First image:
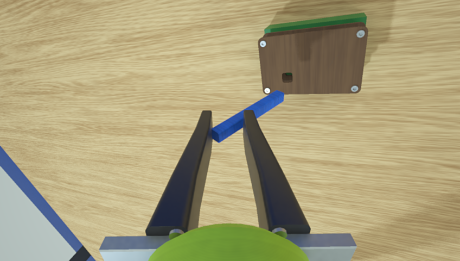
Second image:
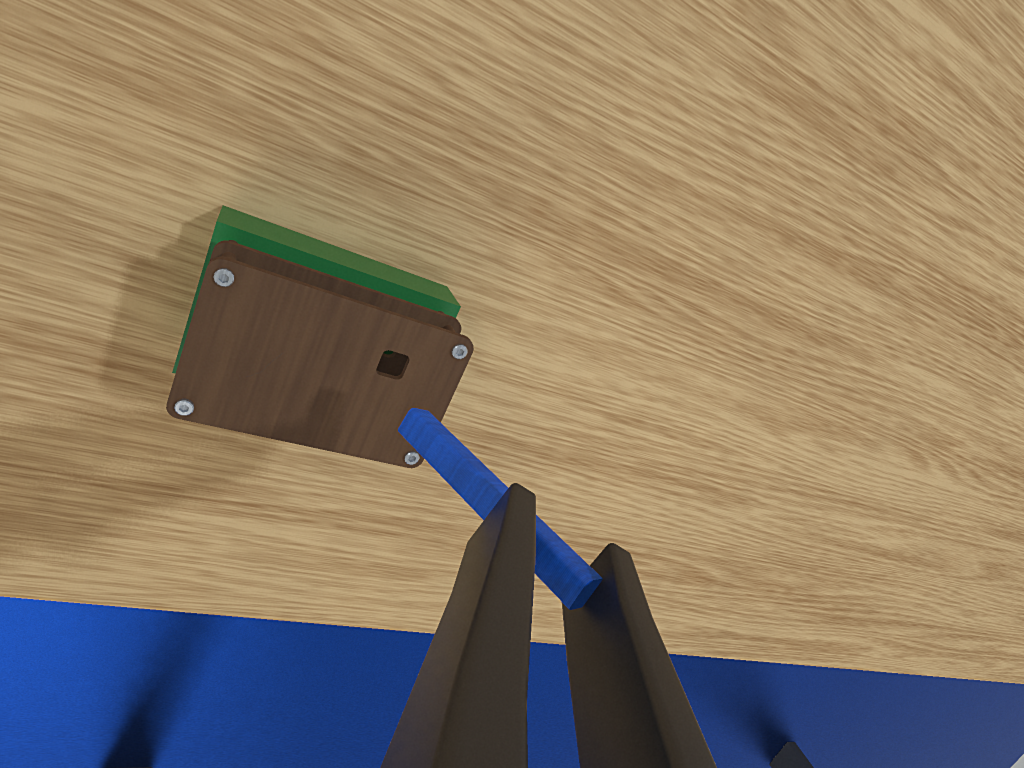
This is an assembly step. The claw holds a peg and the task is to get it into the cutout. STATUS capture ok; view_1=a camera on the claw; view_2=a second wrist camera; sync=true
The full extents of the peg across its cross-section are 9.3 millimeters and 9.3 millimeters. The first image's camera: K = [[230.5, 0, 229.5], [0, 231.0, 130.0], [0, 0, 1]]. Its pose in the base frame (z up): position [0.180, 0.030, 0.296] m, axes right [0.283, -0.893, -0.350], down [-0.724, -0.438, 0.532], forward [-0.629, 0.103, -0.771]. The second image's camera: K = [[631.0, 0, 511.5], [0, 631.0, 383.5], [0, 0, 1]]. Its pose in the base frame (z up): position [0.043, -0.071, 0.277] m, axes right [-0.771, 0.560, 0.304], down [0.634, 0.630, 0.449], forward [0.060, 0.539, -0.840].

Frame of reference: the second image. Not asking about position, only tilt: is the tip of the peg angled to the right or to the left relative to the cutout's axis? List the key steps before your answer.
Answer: Tip at (413, 421)
50 mm back along its center line: (517, 525)
If it were straight, that would be at (448, 522)
The difference has a component of 66.3 px to the right
At about 3.9 px/mm, that's 66.3 / 3.9 = 17.0 mm
Its tail end leans asin(17.0 / 50) = 20° that way, so its tip points to the left
Answer: left
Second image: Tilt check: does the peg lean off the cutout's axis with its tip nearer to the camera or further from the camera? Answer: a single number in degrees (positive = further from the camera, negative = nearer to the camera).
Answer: -17
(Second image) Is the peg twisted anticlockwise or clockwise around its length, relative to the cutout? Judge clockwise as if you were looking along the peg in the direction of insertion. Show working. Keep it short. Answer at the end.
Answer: Across its tip, its midline runs from (406, 433) to (421, 409)
Matched to the cutout, that would run from (408, 433) to (419, 409)
So it's rolled about 9° clockwise
Answer: clockwise
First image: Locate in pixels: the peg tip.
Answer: (279, 95)
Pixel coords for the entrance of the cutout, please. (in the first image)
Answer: (287, 77)
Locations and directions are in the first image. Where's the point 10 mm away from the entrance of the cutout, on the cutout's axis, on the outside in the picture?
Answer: (285, 81)
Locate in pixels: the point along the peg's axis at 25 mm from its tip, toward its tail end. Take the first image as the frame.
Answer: (261, 107)
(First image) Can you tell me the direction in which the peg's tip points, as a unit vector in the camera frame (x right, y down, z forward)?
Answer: [0.72, -0.45, 0.53]
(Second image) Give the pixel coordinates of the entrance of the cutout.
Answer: (392, 365)
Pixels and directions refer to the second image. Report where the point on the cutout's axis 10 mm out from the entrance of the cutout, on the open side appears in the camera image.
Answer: (396, 376)
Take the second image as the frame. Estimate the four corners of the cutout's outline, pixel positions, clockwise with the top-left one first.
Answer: (384, 348), (411, 356), (401, 381), (374, 373)
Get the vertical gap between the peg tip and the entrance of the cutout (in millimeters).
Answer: 43.3 mm
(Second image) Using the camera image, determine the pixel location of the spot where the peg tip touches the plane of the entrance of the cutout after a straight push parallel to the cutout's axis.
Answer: (393, 363)
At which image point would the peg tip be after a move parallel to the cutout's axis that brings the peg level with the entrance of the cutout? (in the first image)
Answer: (287, 78)
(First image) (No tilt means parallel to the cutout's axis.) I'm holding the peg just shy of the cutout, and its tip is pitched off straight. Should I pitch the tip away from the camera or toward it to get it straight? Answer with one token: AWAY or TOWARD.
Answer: AWAY
